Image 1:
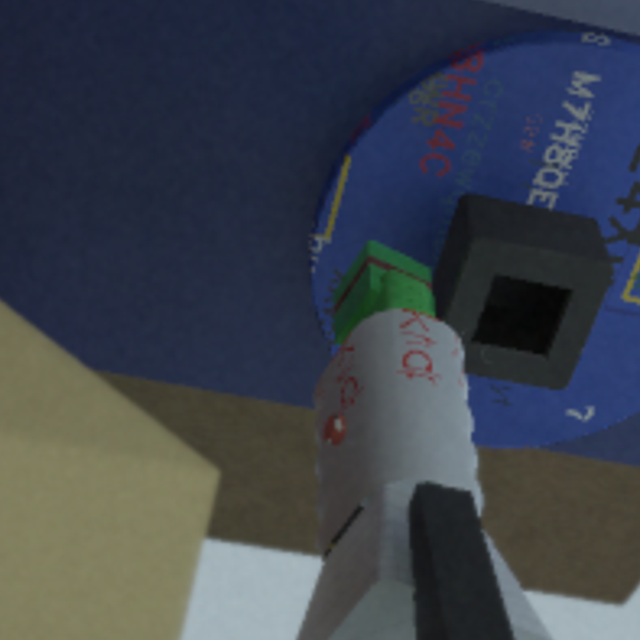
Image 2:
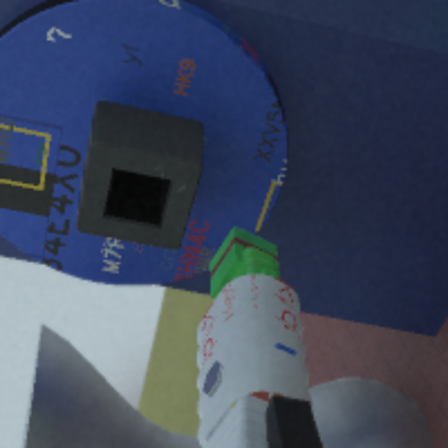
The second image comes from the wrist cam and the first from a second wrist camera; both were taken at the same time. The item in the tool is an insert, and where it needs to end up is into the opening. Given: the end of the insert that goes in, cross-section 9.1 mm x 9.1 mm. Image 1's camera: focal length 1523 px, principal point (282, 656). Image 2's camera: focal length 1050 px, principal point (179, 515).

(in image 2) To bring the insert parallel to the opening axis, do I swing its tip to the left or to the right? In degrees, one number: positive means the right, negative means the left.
1
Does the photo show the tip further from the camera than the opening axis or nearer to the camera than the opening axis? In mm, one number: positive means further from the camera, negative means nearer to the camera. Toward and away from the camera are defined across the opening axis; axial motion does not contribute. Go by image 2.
9
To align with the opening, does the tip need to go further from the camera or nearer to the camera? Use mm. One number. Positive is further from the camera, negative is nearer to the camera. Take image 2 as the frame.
-9
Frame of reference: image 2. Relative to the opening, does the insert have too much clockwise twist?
Yes.
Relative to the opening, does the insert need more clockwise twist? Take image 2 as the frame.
No.
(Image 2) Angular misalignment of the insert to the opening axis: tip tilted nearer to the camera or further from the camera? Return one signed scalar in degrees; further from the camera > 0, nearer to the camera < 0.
5
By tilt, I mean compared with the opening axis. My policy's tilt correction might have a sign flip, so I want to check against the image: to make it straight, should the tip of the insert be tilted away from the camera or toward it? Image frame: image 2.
The tip should be tilted toward the camera.
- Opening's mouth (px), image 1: (520, 318)
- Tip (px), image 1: (379, 261)
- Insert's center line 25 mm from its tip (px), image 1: (388, 381)
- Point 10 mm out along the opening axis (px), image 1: (531, 357)
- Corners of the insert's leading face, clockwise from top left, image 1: (372, 240), (404, 255), (385, 282), (354, 268)
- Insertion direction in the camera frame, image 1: [-0.02, -0.68, 0.73]
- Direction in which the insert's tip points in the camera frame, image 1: [0.00, -0.75, 0.67]
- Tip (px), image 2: (242, 241)
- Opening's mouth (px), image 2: (137, 199)
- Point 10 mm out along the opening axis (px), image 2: (135, 234)
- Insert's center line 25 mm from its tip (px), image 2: (247, 323)
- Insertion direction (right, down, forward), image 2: [0.02, -0.81, 0.59]
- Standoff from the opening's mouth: 0 mm
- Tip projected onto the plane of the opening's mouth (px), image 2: (242, 239)
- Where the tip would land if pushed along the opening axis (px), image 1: (379, 260)
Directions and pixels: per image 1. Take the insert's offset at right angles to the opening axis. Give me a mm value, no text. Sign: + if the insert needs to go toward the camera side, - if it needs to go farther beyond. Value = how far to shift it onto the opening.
-13
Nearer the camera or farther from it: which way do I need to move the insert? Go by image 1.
Farther from it.
